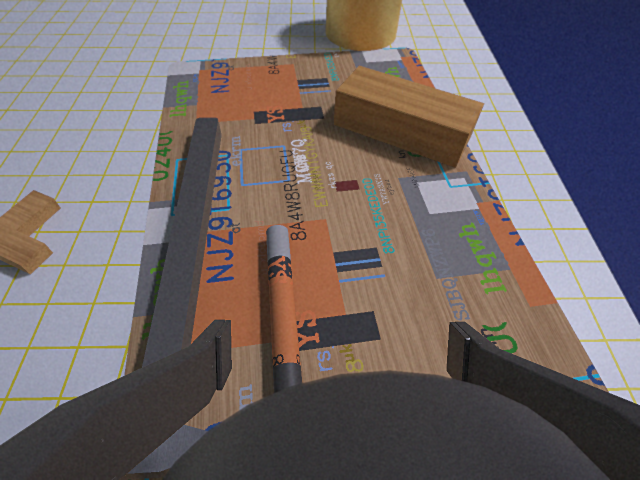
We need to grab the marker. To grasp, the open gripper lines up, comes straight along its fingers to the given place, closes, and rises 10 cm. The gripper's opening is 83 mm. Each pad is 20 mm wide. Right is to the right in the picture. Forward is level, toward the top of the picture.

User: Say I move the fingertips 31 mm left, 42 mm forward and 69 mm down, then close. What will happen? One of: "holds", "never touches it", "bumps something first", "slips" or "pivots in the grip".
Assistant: slips
